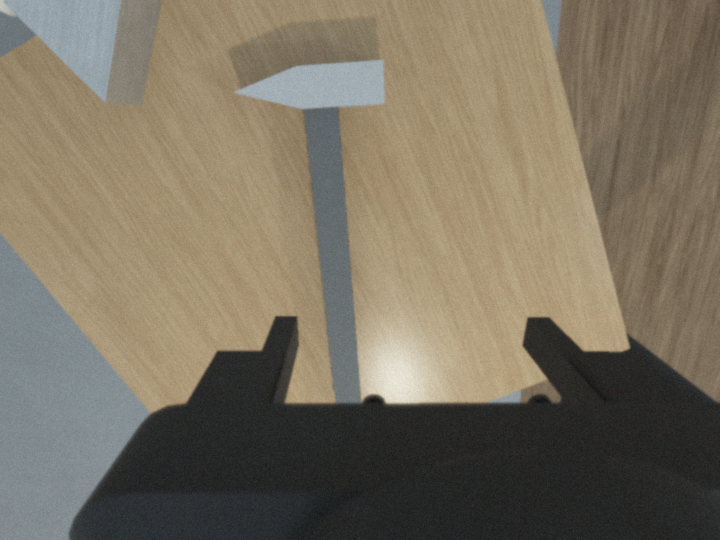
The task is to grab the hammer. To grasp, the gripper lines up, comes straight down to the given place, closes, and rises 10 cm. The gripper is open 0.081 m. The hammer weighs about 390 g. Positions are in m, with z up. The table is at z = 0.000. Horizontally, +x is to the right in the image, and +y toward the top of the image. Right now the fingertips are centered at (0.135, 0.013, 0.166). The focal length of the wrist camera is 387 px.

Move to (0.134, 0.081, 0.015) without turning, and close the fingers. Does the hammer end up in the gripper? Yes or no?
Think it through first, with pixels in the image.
Open fingertips: (321, 123) and (443, 125)
Their height above the table: 0.015 m
Way in: a finger hits the hammer at (312, 116).
Answer: No
